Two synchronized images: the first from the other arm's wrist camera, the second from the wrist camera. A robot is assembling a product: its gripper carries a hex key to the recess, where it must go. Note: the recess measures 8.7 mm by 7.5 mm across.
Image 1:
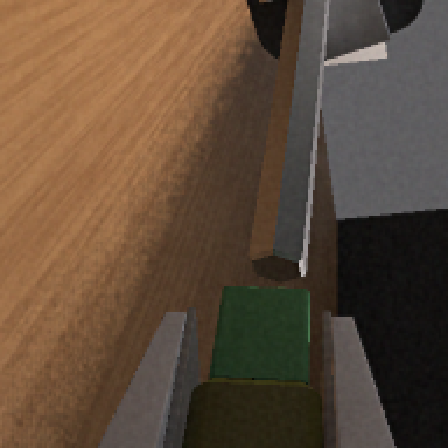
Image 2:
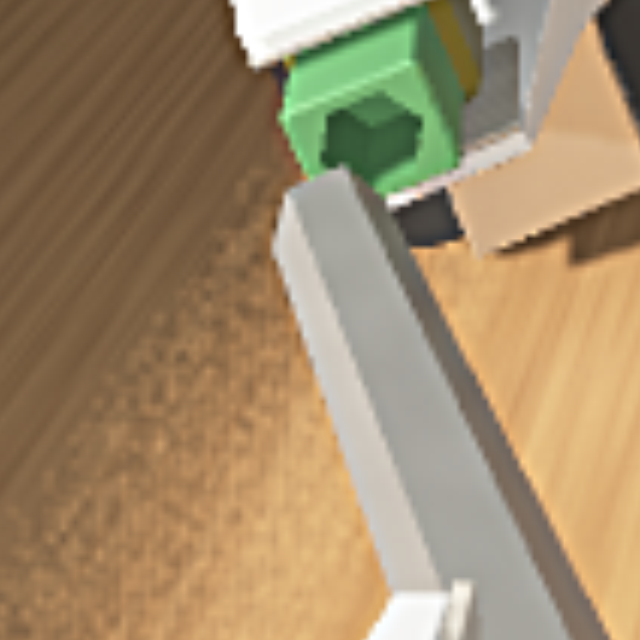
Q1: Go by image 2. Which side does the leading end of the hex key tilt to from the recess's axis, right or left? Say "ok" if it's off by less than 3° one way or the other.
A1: left
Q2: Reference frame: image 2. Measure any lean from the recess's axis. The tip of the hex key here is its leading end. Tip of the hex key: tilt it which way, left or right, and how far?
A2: 12° to the right
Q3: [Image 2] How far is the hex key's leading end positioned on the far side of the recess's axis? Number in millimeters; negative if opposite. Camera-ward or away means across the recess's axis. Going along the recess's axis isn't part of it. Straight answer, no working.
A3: 1
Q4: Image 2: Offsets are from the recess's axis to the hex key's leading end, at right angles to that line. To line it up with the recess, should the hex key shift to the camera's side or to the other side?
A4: the camera's side
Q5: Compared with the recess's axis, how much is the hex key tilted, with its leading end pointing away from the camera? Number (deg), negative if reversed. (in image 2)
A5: 11
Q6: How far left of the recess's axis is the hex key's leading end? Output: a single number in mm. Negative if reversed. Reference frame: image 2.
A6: 3
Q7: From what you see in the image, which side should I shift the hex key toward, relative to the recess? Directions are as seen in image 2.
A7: The right
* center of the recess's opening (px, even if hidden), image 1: (266, 321)
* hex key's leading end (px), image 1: (276, 269)
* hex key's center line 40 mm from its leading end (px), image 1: (304, 39)
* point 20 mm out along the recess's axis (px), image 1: (277, 195)
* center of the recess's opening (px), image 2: (372, 142)
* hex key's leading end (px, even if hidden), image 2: (327, 219)
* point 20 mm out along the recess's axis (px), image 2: (353, 298)
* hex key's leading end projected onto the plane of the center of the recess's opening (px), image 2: (338, 148)
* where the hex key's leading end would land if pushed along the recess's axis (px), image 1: (271, 337)
